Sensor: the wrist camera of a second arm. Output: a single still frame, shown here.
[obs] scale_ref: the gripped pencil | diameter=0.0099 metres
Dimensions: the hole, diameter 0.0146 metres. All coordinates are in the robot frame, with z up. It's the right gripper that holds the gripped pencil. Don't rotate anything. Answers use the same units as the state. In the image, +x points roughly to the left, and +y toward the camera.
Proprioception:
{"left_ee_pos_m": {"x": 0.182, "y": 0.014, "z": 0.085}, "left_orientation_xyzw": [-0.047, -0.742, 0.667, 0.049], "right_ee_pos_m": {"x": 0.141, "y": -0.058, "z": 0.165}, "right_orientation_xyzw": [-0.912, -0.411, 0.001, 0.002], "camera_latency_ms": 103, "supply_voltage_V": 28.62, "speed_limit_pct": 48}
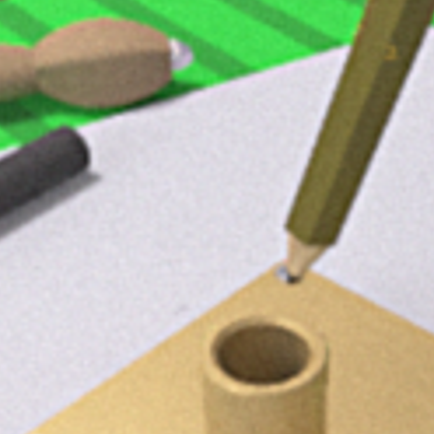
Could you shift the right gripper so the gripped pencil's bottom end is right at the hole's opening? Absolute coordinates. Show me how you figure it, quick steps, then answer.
Now at {"x": 0.141, "y": -0.058, "z": 0.165}
Move by {"x": 0.005, "y": 0.015, "z": -0.001}
x: 0.141 + 0.005 = 0.146
y: -0.058 + 0.015 = -0.043
z: 0.165 - 0.001 = 0.164
Answer: {"x": 0.146, "y": -0.043, "z": 0.164}
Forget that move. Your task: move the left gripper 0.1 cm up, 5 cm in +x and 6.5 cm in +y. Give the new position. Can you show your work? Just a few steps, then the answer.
Now at {"x": 0.182, "y": 0.014, "z": 0.085}
Move by {"x": 0.050, "y": 0.065, "z": 0.001}
x: 0.182 + 0.050 = 0.232
y: 0.014 + 0.065 = 0.079
z: 0.085 + 0.001 = 0.086
Answer: {"x": 0.232, "y": 0.079, "z": 0.086}
